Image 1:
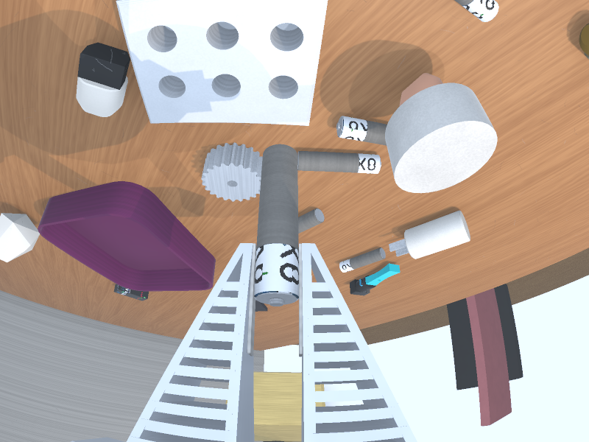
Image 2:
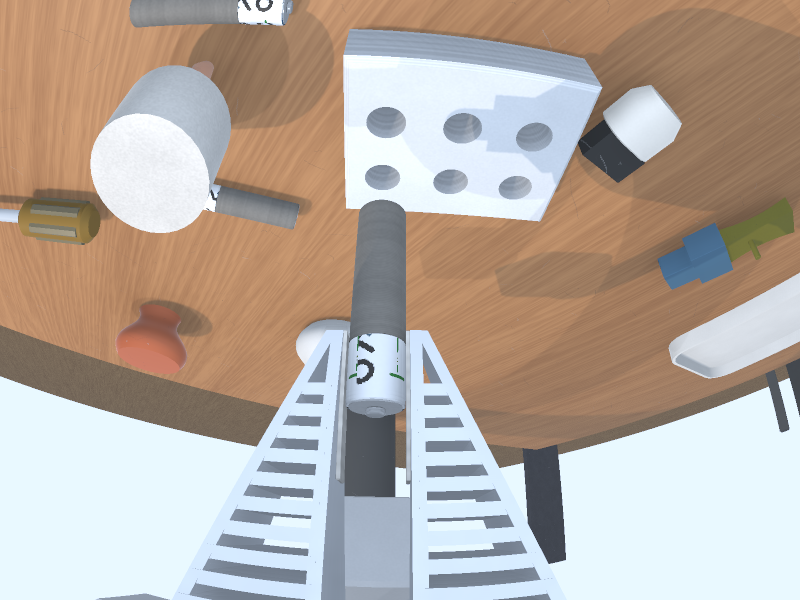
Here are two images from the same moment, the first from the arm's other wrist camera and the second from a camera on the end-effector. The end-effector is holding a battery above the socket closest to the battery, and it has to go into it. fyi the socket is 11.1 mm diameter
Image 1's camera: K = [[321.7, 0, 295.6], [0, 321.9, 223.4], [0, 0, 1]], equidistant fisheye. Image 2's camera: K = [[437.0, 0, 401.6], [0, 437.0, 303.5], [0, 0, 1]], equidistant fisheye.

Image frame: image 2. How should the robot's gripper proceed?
It's lined up and straight, so guide it straight in.
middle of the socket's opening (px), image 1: [283, 87]
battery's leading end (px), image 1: [280, 155]
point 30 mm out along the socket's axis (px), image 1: [280, 143]
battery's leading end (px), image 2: [382, 214]
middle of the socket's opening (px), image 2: [386, 122]
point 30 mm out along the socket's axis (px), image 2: [383, 199]
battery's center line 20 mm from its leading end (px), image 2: [379, 290]
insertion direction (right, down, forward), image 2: [0.00, -0.87, 0.50]
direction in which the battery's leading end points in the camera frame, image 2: [0.01, -0.87, 0.50]
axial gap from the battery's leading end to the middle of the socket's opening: 35 mm
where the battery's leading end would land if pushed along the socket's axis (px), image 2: [386, 122]
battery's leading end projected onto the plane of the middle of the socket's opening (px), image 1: [283, 87]

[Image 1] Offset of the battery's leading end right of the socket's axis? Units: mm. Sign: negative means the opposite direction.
0
